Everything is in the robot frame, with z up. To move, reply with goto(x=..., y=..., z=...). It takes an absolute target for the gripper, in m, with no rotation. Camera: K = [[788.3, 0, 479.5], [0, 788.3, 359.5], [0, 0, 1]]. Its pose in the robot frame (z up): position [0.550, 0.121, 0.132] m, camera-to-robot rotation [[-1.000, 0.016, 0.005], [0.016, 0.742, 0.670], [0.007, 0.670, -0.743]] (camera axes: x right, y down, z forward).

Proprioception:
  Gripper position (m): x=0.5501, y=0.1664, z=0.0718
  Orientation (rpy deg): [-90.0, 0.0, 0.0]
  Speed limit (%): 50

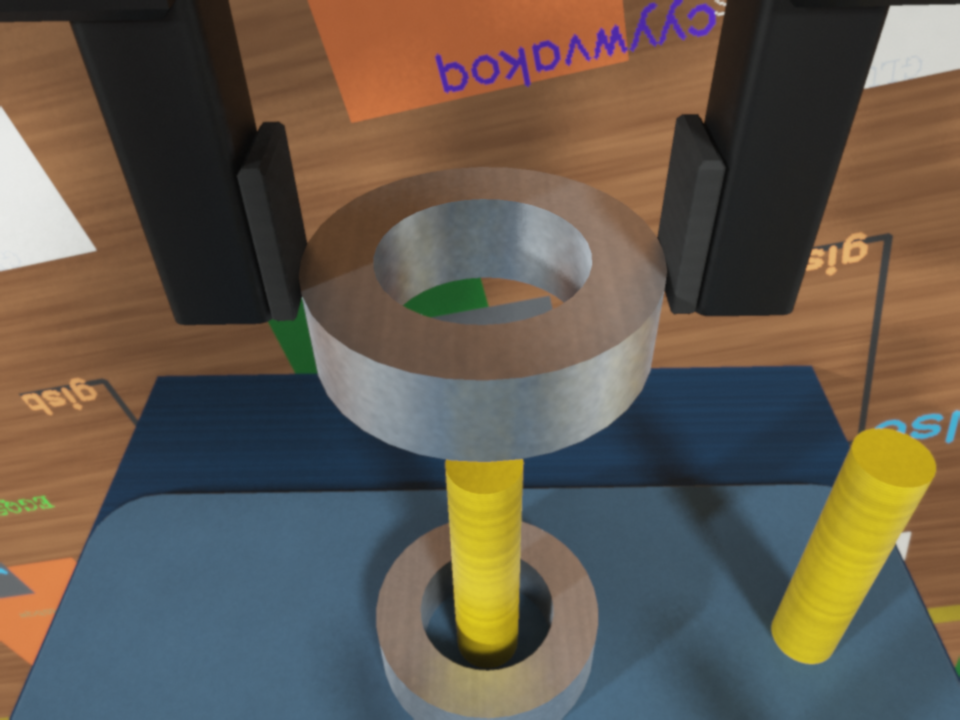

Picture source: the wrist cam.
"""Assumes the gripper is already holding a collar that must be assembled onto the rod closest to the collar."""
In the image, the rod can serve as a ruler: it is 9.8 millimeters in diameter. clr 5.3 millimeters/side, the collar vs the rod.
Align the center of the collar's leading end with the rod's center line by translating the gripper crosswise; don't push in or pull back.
goto(x=0.5503, y=0.1664, z=0.0686)
